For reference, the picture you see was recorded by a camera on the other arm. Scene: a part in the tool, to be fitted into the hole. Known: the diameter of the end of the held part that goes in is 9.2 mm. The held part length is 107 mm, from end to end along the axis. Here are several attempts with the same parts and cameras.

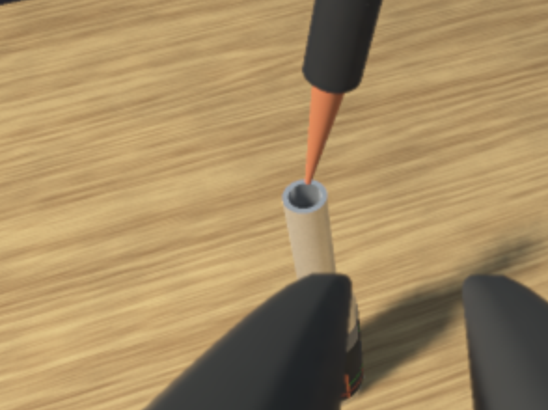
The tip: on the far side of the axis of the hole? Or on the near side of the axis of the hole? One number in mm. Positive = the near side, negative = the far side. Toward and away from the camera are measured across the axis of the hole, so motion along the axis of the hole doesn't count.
2

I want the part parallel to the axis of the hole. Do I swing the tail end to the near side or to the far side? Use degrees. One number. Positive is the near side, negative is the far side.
-3

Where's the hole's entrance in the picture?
(304, 196)

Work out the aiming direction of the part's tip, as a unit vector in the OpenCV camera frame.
[-0.21, 0.67, 0.71]

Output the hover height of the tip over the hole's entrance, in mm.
8 mm

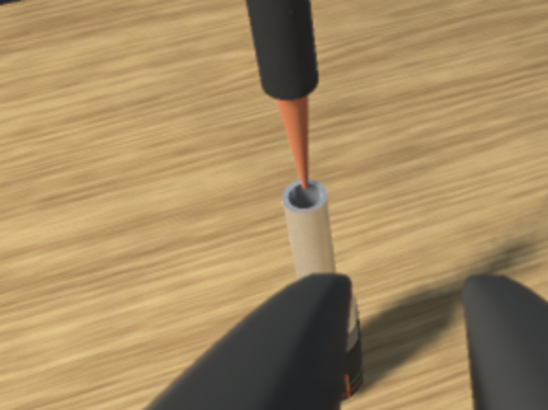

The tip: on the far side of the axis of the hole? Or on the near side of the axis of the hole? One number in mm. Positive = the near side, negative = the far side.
-3

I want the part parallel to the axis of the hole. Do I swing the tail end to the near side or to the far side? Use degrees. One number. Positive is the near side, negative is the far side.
0

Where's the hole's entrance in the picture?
(304, 196)

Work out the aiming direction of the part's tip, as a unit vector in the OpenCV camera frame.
[0.03, 0.69, 0.73]

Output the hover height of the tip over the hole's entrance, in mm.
0 mm

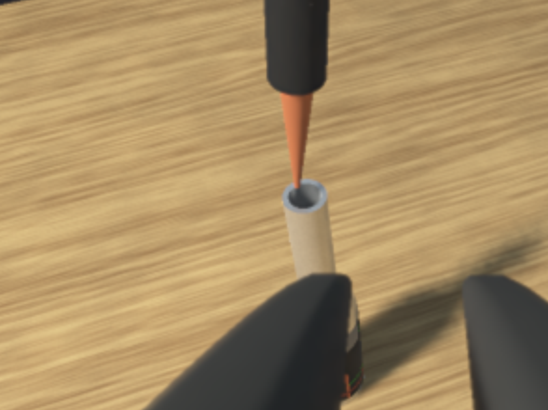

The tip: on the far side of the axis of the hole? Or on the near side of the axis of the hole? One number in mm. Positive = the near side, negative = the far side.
0

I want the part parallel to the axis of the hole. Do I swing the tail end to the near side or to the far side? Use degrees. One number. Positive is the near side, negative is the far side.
-1

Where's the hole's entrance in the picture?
(304, 196)

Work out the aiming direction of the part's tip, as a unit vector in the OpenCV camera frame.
[-0.08, 0.69, 0.72]

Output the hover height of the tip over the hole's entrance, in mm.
5 mm
